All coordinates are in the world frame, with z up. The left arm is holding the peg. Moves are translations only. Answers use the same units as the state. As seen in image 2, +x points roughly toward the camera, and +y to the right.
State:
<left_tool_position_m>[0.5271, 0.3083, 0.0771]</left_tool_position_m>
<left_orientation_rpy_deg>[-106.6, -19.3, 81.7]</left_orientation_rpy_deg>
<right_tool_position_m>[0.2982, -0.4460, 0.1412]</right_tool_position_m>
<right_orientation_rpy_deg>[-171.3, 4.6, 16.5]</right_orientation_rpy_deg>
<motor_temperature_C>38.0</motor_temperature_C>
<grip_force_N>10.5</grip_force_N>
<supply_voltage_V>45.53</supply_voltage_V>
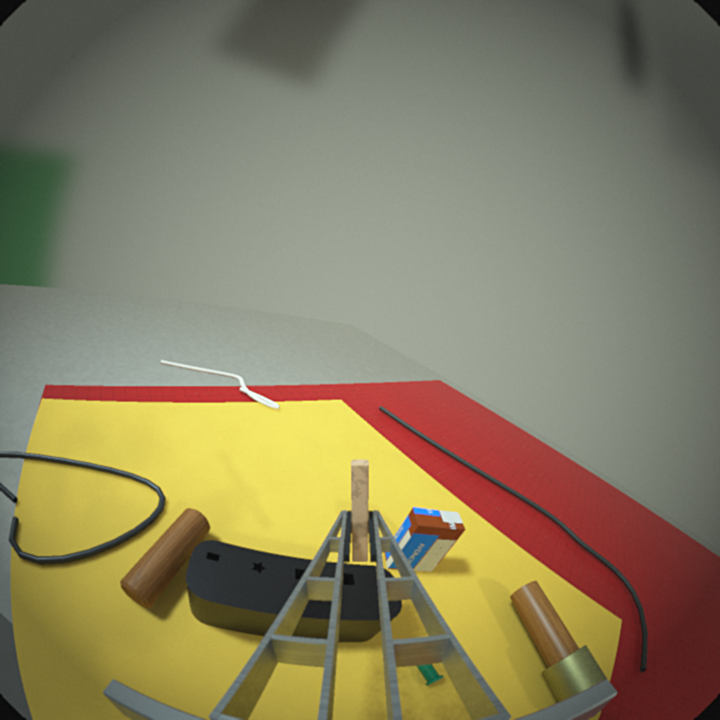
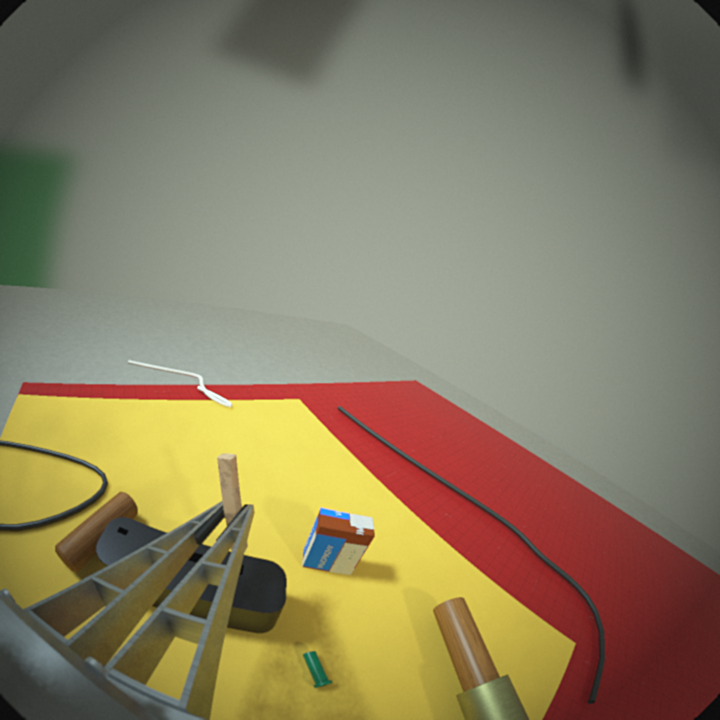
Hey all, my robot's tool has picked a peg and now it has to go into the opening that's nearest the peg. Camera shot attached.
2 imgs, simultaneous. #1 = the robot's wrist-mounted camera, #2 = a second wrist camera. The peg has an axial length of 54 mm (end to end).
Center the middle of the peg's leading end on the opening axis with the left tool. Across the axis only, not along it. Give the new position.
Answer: [0.5281, 0.3082, 0.0771]
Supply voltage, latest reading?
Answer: 45.53 V
